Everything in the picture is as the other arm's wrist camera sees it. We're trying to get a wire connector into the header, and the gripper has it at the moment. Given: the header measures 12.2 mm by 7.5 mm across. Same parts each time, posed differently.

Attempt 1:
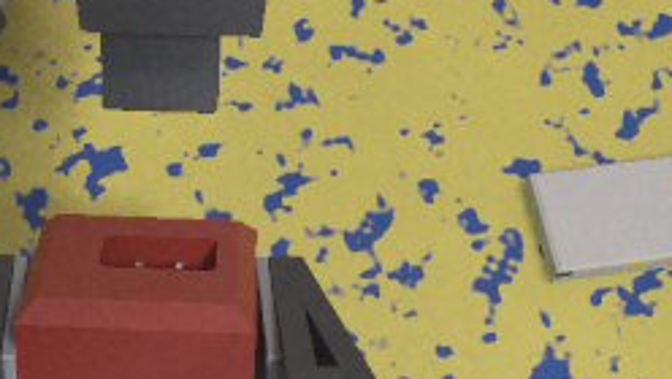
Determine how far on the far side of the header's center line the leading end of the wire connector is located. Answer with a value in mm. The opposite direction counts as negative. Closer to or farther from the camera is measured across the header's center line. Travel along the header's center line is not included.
0.0
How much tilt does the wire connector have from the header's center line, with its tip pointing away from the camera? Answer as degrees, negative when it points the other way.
0
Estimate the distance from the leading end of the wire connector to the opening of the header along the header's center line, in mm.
17.0 mm

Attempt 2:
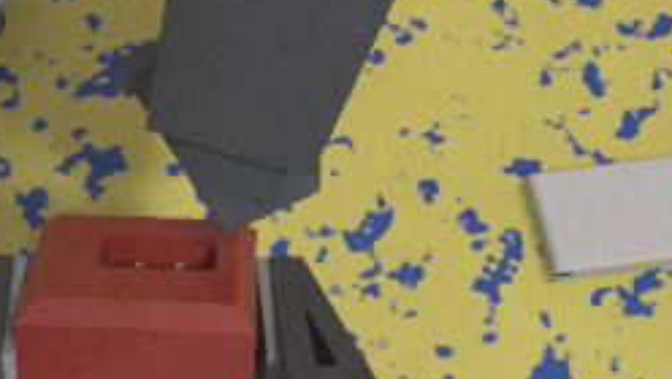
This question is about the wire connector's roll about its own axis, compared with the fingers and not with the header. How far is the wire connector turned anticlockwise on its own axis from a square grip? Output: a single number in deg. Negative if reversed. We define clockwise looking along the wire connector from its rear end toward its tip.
-1
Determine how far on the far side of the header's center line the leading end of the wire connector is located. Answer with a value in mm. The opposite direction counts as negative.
1.5
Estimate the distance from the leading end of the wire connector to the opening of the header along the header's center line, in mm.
5.8 mm

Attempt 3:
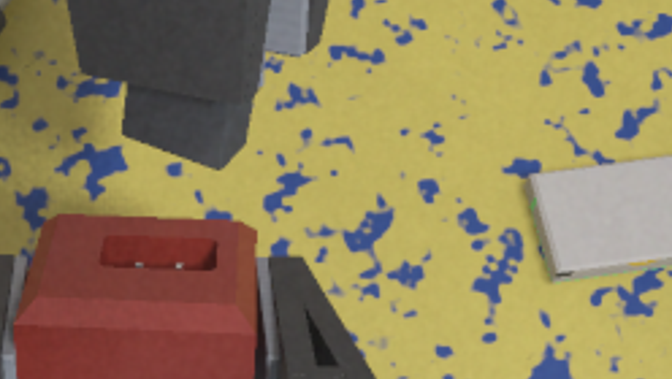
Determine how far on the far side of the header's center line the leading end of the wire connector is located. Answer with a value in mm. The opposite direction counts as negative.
0.6
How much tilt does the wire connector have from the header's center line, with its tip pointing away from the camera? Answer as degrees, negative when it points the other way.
9
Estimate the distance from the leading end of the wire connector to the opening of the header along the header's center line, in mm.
12.5 mm

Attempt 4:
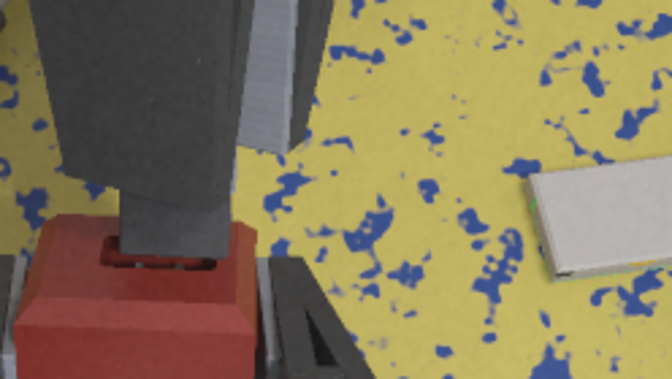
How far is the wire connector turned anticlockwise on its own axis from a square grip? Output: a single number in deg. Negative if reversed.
25
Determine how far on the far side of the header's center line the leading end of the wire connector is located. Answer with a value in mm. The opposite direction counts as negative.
1.7
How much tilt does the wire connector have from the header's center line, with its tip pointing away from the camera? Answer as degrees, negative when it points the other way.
0
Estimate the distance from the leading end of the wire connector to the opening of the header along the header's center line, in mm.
0.1 mm

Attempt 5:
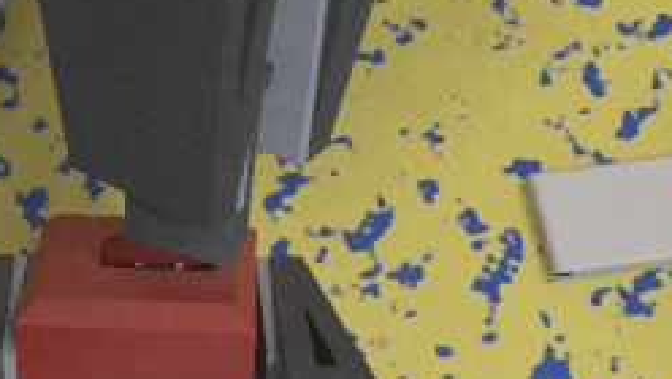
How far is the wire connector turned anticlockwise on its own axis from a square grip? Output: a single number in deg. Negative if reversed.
16
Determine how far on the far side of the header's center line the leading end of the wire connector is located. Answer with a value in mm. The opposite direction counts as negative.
-4.0
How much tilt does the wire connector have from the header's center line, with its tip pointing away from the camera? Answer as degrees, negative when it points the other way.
8
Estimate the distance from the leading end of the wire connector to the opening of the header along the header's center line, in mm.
3.7 mm

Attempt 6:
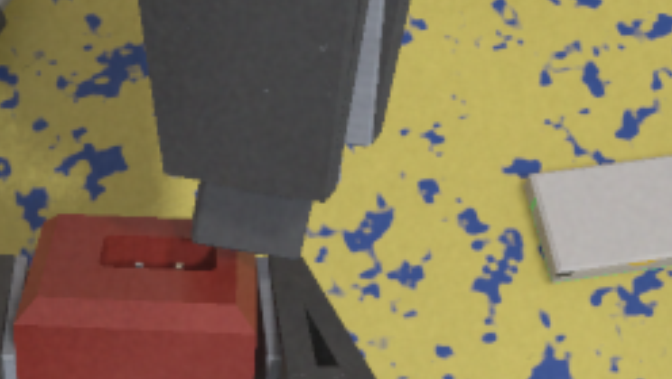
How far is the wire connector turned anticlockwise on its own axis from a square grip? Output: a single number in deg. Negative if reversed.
21
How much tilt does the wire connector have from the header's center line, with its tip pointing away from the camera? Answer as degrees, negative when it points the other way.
-2
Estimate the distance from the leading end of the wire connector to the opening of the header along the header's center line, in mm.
1.7 mm

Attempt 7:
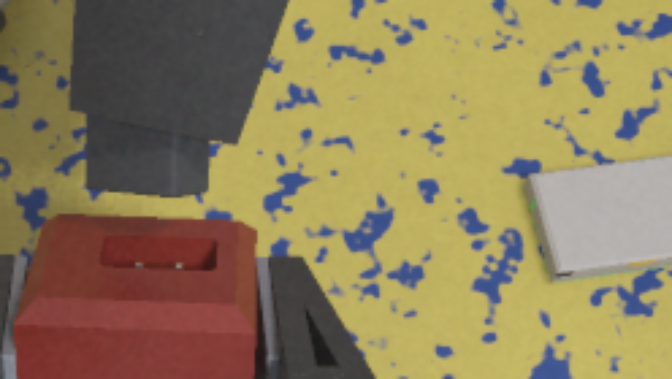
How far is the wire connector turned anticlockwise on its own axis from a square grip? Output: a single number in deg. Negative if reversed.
-30
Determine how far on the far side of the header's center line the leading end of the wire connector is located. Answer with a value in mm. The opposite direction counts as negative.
-0.5
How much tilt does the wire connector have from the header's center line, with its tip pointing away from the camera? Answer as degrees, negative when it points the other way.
-18
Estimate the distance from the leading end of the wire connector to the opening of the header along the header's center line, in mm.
7.3 mm

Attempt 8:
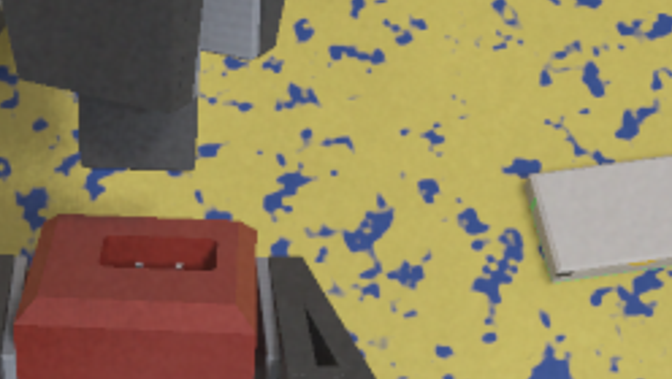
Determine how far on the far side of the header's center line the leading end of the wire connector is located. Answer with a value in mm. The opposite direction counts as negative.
-2.0
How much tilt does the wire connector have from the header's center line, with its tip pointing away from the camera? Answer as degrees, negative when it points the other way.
0
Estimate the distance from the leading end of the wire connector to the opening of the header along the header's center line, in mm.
11.6 mm
